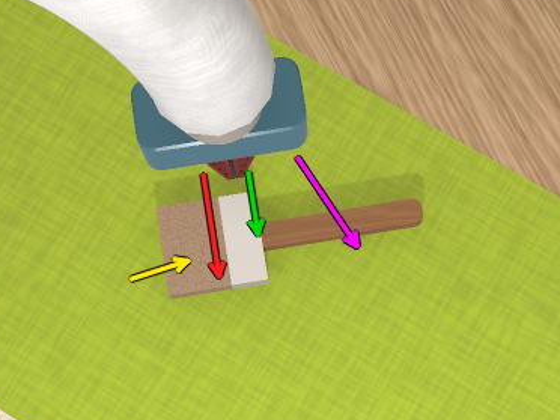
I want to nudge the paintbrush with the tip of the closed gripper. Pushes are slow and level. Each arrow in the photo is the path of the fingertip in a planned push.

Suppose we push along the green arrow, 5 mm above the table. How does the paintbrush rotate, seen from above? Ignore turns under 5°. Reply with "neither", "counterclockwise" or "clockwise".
neither
